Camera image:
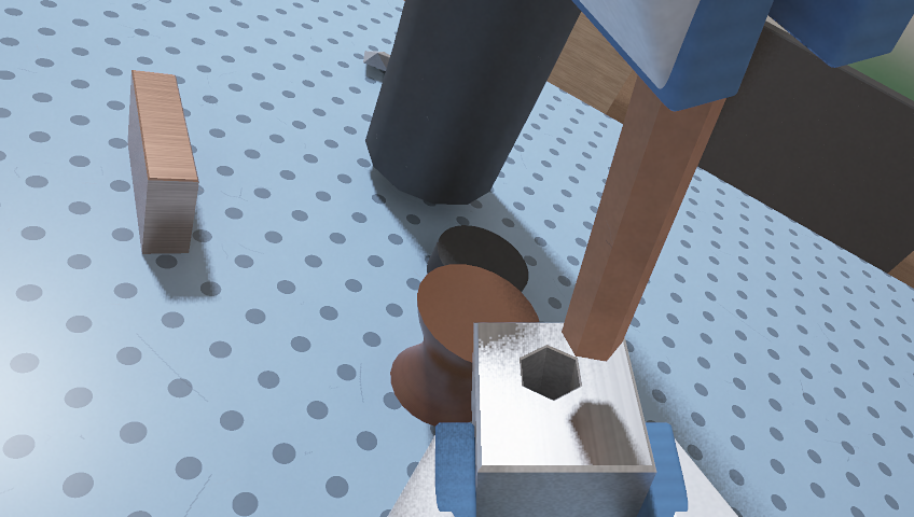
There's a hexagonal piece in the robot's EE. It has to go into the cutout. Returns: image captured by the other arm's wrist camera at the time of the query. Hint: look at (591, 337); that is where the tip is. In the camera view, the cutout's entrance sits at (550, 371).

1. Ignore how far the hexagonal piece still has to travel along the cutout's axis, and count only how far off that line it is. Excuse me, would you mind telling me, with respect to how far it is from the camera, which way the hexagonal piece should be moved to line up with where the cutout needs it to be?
Farther from the camera

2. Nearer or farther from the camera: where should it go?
farther

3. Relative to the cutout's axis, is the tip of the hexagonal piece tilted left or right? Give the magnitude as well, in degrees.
Left, 4 deg

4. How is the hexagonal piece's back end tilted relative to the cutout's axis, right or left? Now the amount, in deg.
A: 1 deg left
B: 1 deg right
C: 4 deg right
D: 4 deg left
C

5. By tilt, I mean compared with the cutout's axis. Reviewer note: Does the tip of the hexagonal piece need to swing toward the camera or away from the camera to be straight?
The tip needs to swing 2° toward the camera.

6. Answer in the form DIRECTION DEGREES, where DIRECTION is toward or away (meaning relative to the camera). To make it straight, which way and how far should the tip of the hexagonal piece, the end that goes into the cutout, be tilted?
toward 2

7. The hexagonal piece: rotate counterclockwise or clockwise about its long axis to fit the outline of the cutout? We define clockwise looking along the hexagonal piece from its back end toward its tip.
Clockwise

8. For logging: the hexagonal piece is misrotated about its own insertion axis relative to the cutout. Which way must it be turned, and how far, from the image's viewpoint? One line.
clockwise 20 degrees
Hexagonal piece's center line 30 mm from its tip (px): (653, 166)
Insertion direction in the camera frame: [0.00, 0.72, 0.70]
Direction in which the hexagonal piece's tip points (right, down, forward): [-0.05, 0.67, 0.74]
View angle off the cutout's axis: 36 deg
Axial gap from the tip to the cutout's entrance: 10.8 mm
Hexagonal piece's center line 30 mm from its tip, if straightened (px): (634, 155)
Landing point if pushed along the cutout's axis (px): (581, 382)
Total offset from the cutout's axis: 4.8 mm
